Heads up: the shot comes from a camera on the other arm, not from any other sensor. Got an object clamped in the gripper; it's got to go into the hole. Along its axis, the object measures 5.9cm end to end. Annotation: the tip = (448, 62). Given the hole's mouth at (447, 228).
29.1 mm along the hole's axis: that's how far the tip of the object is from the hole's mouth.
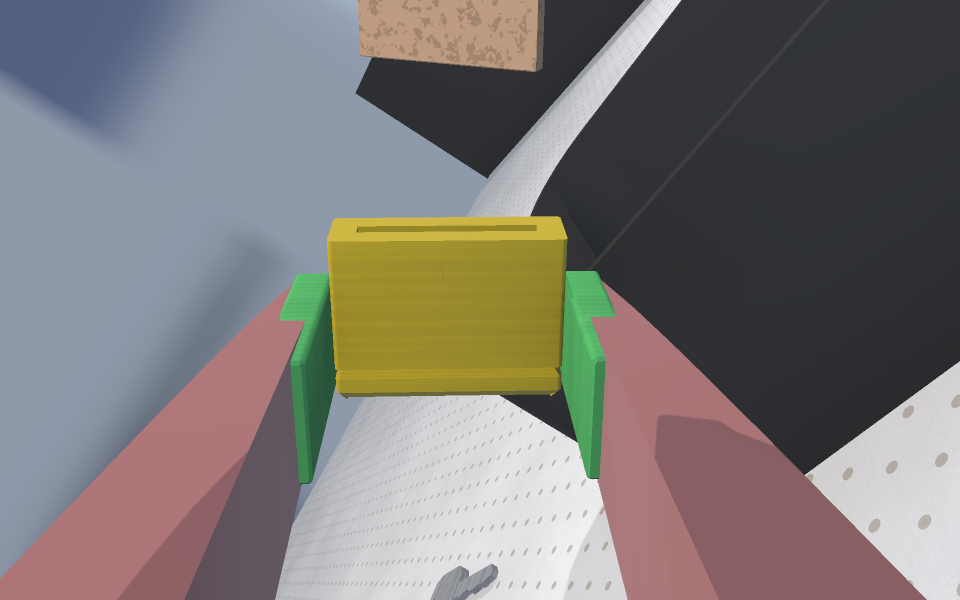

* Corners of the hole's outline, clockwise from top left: (357, 226), (536, 224), (538, 230), (356, 232)
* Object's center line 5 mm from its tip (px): (448, 30)
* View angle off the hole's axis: 71°
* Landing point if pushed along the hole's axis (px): (450, 233)
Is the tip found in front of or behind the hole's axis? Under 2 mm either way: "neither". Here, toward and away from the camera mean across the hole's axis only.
In front
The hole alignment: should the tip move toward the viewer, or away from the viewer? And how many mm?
2.4 mm away
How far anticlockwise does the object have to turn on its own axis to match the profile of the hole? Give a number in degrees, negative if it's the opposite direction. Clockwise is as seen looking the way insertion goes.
+27
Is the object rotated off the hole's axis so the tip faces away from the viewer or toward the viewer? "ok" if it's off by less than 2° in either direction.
ok
